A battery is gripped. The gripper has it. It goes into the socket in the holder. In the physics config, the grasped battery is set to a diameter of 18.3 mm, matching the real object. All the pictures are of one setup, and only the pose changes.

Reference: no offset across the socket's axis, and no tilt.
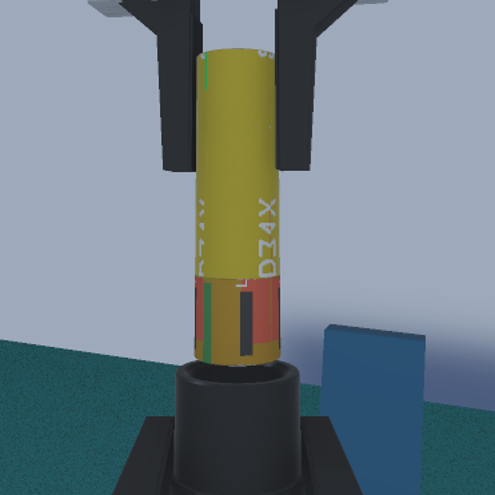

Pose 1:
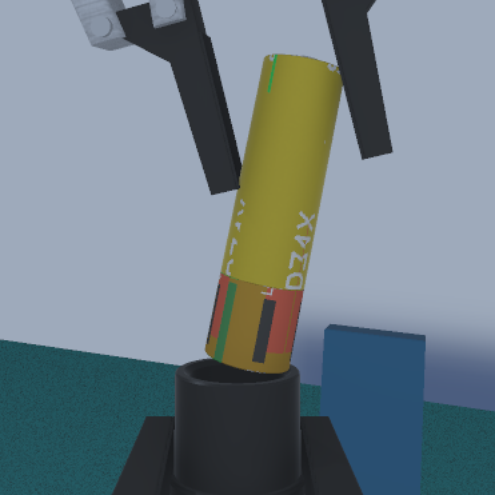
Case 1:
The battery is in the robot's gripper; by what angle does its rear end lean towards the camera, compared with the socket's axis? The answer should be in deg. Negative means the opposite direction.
2

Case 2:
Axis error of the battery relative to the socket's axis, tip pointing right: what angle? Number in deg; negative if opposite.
-12

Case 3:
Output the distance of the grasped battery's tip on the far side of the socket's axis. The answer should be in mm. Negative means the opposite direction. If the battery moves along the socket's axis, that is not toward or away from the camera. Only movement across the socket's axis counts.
0.6

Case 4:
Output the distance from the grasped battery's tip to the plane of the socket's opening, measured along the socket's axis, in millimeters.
1.8 mm

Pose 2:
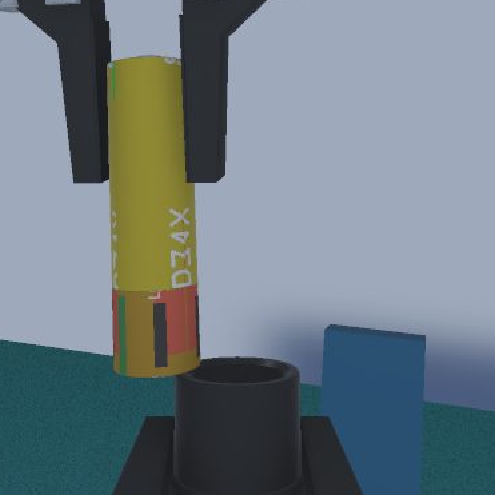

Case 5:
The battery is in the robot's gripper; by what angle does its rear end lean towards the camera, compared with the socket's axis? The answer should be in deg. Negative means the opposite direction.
2

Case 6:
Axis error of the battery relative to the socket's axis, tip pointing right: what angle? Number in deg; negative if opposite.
2

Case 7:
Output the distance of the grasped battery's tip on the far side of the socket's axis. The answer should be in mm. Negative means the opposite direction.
1.1

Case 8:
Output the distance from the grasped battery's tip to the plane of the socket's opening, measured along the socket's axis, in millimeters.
0.6 mm

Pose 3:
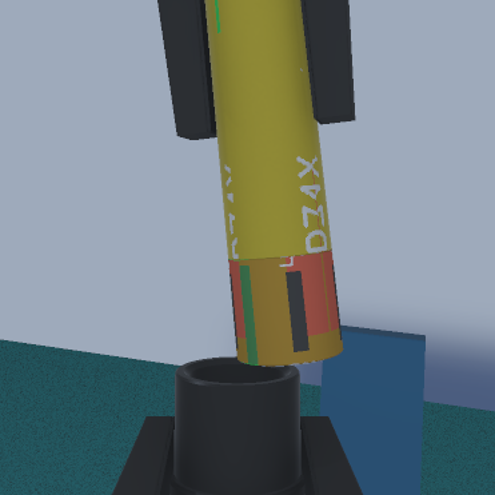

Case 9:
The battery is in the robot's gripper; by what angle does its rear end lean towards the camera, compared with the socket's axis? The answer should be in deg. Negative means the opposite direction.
-1

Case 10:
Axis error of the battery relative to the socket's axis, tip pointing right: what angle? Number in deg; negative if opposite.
5

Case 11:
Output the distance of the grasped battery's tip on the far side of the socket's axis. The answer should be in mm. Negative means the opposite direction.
-28.2

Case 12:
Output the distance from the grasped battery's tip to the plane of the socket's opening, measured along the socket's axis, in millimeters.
8.9 mm

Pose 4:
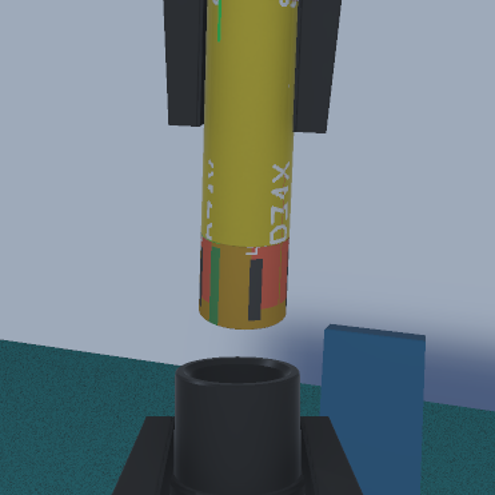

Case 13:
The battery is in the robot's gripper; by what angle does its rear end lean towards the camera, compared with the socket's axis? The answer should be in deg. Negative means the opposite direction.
15

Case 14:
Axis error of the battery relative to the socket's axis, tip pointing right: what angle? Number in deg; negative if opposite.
-2

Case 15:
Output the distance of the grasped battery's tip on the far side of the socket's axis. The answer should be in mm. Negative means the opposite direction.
-2.8

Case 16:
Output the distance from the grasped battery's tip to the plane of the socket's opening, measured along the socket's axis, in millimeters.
12.2 mm
